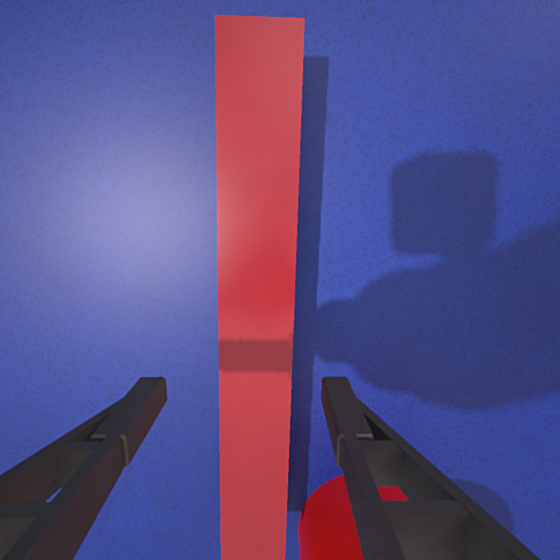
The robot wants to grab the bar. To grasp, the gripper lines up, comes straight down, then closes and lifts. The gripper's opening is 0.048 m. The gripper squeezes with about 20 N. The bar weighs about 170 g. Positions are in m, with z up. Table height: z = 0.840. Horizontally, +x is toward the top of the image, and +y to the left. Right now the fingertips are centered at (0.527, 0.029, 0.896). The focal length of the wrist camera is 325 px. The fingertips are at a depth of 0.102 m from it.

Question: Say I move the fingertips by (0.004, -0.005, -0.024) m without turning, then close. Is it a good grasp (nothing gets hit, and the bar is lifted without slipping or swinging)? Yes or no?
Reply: No

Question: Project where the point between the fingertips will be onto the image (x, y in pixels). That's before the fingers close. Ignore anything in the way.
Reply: (264, 347)

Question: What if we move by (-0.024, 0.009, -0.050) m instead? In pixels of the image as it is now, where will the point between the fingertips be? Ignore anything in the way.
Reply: (237, 380)

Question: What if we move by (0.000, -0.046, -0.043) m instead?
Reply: (358, 337)

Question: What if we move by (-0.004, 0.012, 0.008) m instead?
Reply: (201, 415)

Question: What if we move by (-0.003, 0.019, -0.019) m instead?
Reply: (198, 368)

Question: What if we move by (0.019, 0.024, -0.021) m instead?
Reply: (181, 311)

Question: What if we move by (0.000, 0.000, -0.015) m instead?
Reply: (248, 366)

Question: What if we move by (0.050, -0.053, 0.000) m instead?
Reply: (428, 225)

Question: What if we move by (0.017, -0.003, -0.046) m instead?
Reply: (260, 299)
